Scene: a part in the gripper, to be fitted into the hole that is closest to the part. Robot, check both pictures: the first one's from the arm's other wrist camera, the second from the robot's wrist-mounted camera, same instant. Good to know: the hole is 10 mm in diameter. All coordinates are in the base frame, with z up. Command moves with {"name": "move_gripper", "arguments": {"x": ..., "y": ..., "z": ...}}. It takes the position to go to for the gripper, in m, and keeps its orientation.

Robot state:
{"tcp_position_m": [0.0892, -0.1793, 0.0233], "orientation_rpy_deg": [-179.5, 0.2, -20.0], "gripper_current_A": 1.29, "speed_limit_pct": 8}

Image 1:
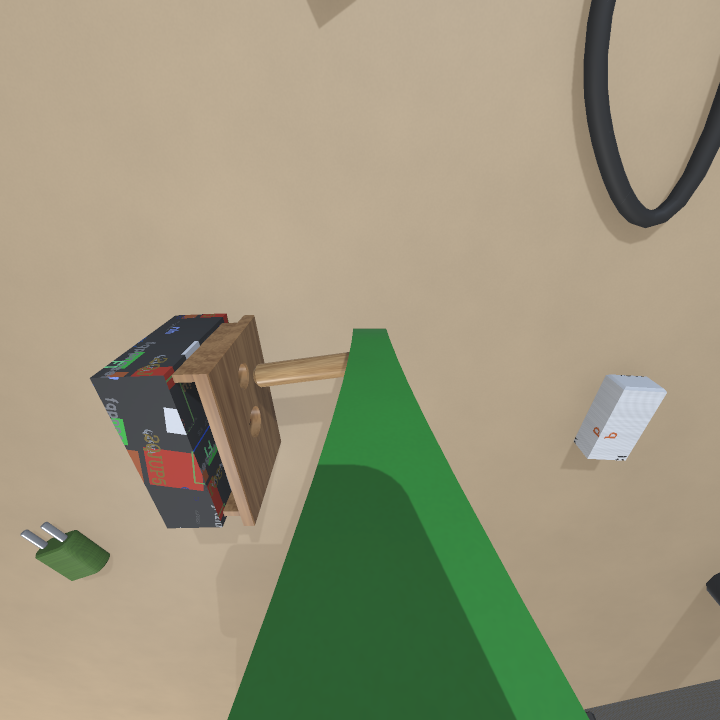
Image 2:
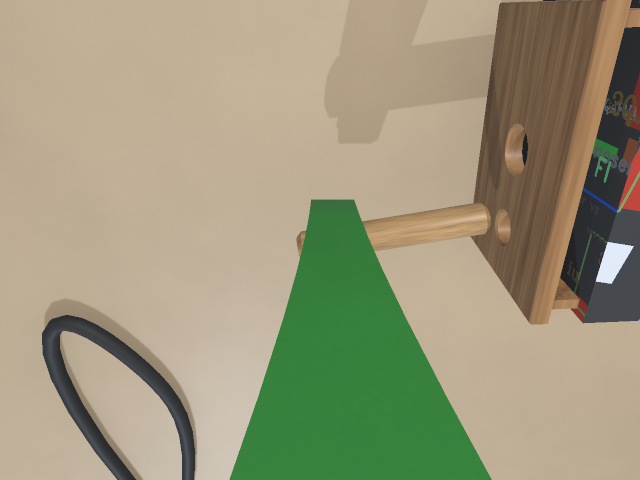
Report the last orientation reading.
[-179.5, 0.2, -20.0]
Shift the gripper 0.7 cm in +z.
{"name": "move_gripper", "arguments": {"x": 0.0892, "y": -0.1793, "z": 0.0303}}
